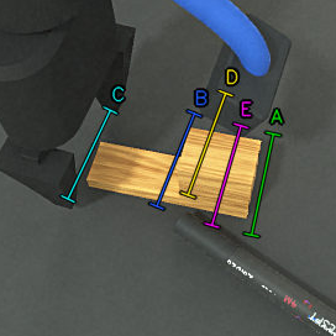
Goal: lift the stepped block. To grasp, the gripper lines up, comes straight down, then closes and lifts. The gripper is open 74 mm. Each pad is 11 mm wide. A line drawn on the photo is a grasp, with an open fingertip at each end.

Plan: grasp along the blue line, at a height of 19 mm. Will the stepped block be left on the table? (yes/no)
no
